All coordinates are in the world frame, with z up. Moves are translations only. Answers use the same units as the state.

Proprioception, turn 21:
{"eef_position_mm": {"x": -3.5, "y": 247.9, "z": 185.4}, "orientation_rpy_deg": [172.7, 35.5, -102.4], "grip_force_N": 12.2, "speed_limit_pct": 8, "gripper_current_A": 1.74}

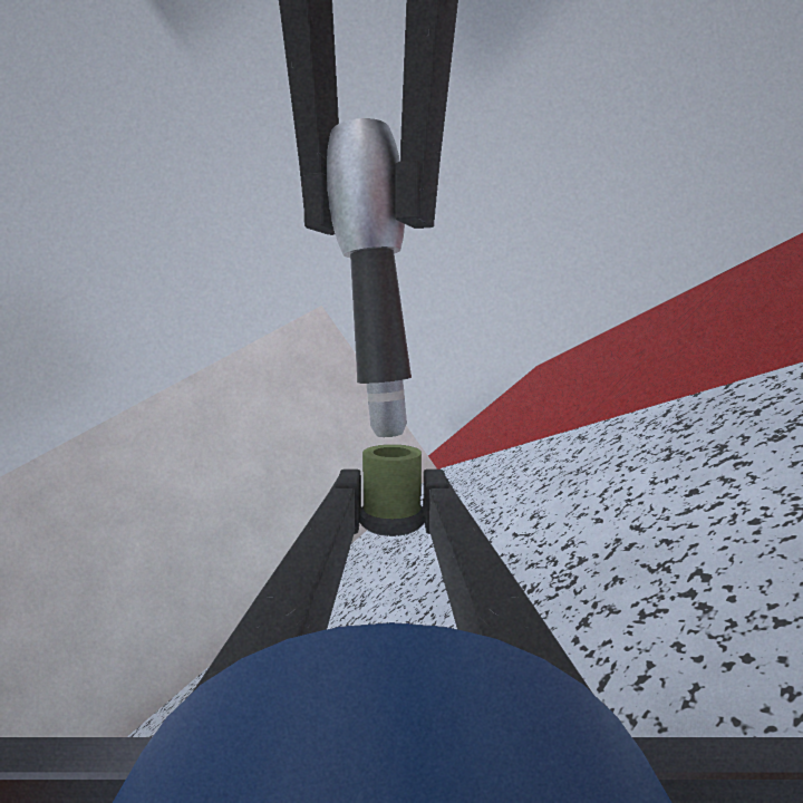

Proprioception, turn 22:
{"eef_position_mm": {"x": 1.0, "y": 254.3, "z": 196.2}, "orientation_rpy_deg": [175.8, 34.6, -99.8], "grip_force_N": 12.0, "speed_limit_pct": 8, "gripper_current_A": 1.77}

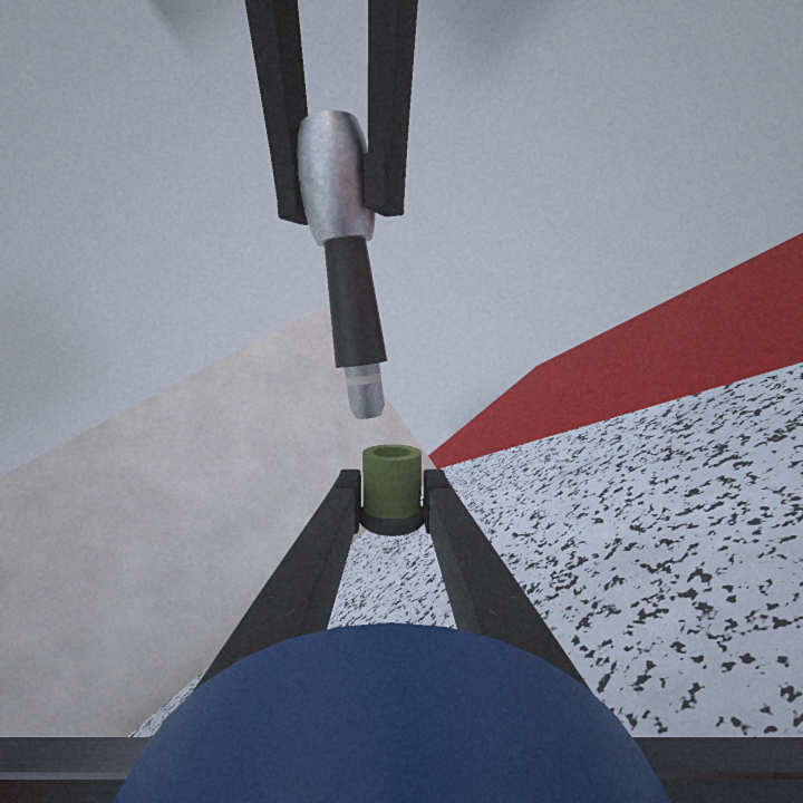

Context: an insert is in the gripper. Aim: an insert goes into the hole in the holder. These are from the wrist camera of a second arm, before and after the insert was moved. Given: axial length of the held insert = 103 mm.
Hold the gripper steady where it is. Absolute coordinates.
{"x": 1.0, "y": 254.3, "z": 196.2}
